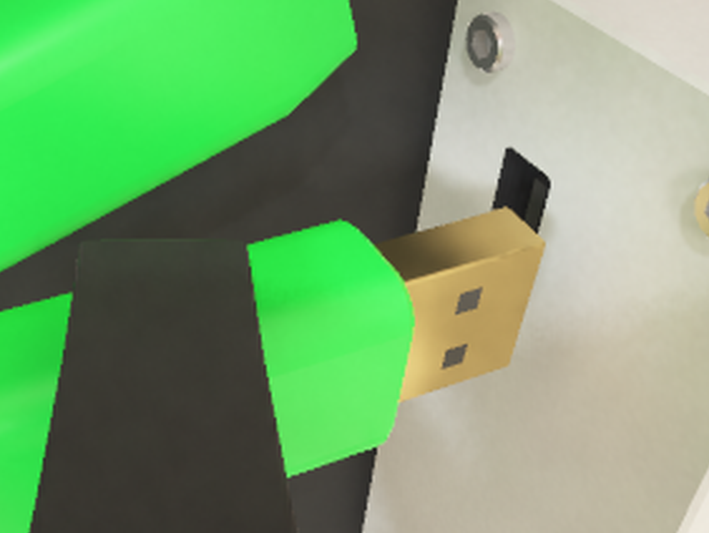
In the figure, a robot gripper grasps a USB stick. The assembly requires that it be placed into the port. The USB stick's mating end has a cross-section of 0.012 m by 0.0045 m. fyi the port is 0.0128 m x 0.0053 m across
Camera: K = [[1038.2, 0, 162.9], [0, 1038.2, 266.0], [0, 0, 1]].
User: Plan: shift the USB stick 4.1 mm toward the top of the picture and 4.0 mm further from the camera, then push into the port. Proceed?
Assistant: Yes. It's already straight, so go ahead.
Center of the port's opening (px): (511, 230)
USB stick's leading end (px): (509, 288)
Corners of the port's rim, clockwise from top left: (506, 143), (552, 179), (516, 313), (476, 274)
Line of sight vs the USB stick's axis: 56°
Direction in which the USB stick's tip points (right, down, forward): [0.92, -0.25, 0.29]
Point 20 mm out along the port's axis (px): (281, 297)
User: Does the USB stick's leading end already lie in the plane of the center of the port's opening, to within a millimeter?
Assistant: No
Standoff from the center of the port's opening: 4.5 mm
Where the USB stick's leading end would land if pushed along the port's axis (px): (560, 272)
